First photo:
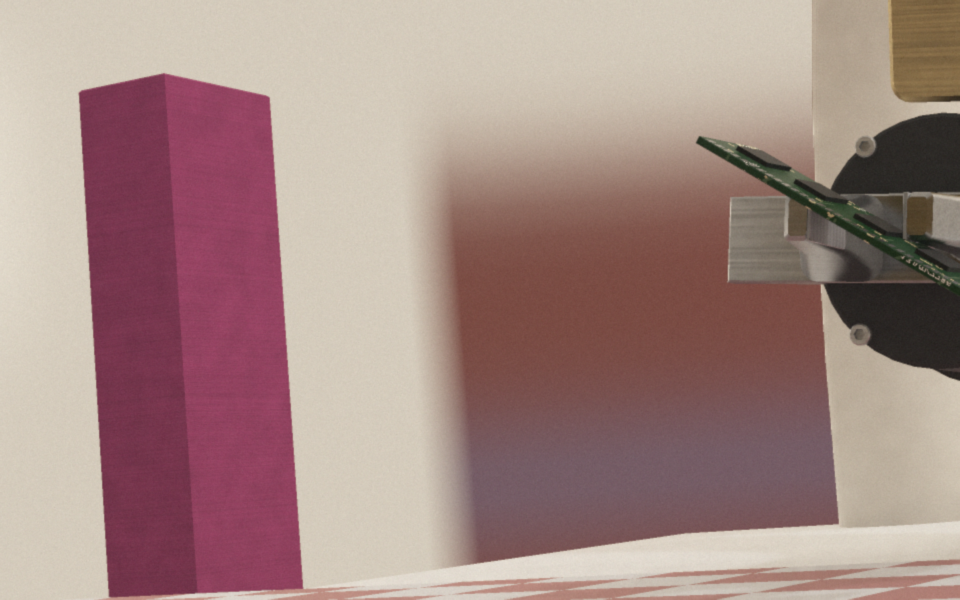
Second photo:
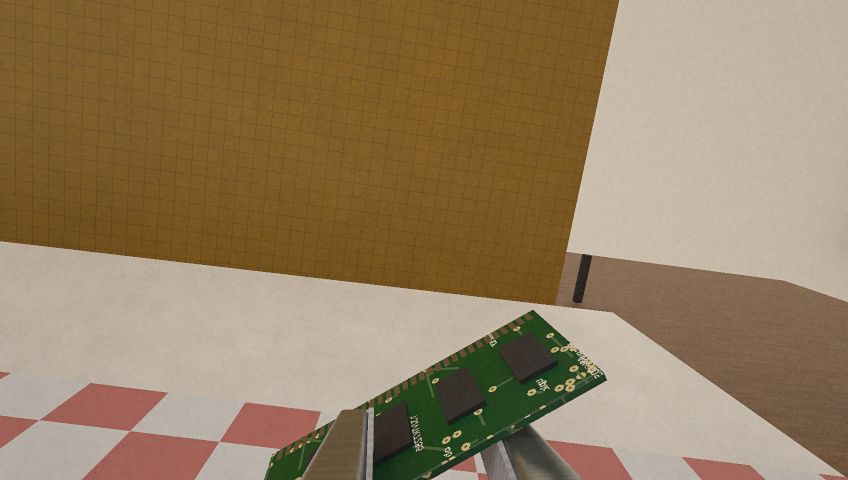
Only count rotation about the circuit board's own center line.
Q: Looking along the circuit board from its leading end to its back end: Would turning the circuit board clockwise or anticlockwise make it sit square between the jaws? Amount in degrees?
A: 29.6 deg anticlockwise
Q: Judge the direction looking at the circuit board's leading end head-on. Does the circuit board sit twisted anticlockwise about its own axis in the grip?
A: no
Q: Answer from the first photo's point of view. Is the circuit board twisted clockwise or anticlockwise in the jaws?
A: clockwise
